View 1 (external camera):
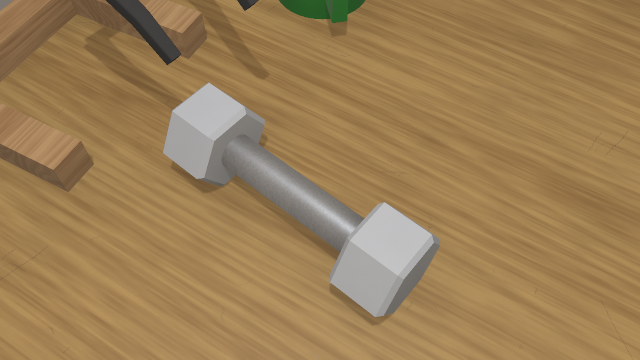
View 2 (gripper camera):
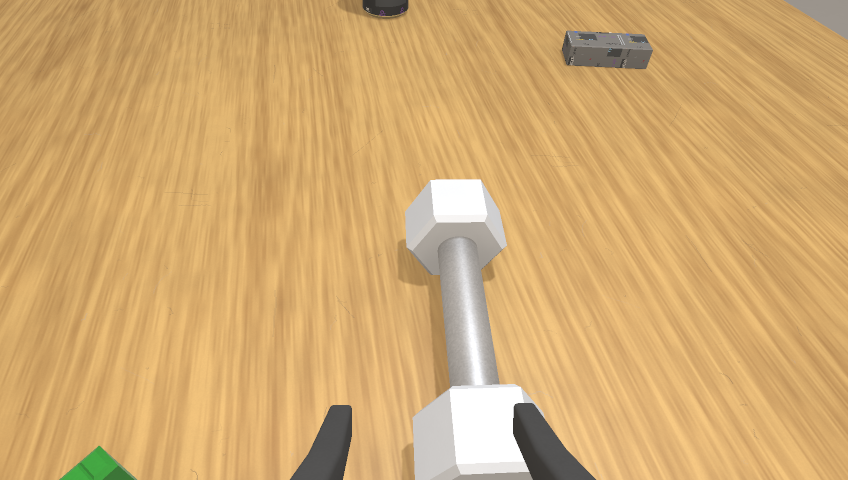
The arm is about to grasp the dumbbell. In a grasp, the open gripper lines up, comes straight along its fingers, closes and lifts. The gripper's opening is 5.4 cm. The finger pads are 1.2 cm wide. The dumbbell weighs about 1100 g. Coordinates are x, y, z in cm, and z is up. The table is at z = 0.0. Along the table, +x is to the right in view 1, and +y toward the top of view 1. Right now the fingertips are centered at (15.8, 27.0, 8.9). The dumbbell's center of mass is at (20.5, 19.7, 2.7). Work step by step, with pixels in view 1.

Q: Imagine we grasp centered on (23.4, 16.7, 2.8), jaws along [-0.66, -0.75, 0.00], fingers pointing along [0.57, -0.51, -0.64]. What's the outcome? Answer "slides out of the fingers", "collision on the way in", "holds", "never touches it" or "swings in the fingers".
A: Open fingertips: (313, 269) and (374, 206)
Their height above the table: 2.8 cm
Way in: clear.
The fingers overlap it by 2.2 cm from their tips.
Width at the pads: 2.3 cm
Once gripped, the pads press on it head-on.
Weight: about 1100 g
Center of mass: (294, 193)
That's more twist than the pads can resist.
Answer: swings in the fingers
